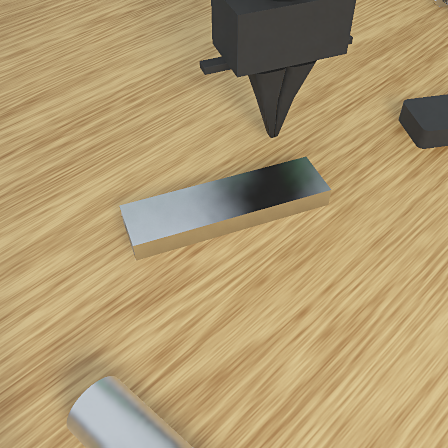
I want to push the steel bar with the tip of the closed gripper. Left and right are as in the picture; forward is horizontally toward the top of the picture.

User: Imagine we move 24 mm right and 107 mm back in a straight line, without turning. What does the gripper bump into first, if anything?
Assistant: The steel bar
